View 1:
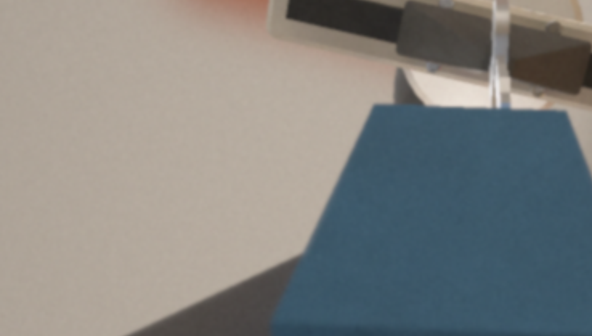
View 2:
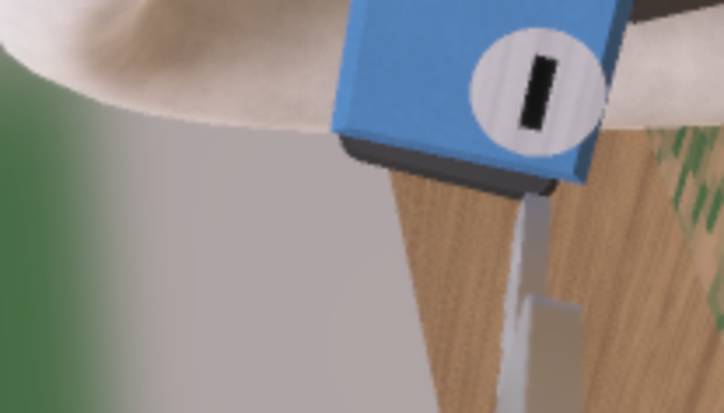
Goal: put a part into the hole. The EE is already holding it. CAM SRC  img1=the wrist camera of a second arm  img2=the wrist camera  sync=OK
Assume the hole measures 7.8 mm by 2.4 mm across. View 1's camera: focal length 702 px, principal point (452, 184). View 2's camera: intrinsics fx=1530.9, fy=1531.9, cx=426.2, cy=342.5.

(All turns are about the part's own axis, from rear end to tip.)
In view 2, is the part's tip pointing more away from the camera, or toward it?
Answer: Away

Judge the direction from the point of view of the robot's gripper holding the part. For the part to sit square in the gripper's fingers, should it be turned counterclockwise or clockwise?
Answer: Counterclockwise

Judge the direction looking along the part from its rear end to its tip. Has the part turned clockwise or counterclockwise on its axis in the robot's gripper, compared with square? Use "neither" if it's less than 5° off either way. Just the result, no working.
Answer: Clockwise

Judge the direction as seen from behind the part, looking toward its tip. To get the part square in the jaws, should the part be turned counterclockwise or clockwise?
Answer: Counterclockwise
